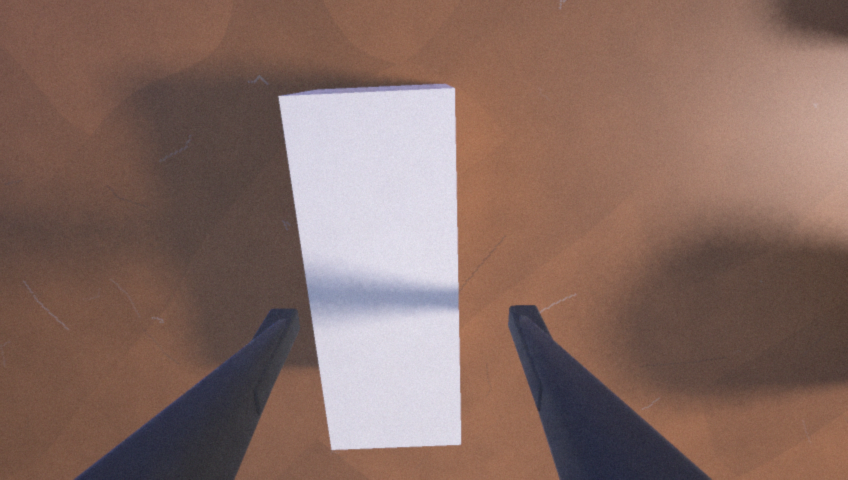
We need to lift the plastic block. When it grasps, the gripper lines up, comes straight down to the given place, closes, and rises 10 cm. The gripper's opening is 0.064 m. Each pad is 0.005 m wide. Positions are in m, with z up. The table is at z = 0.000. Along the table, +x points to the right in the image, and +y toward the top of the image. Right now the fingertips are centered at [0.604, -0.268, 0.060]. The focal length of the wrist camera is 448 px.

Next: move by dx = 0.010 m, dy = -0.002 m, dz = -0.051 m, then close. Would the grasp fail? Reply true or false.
true

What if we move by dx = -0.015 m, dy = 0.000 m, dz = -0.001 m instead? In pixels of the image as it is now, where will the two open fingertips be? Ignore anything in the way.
[250, 317] and [457, 314]

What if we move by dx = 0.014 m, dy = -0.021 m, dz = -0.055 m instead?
[368, 295] and [514, 293]

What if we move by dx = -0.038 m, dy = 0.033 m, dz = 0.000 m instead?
[152, 218] and [381, 215]

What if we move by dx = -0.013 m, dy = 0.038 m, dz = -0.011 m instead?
[251, 187] and [465, 185]
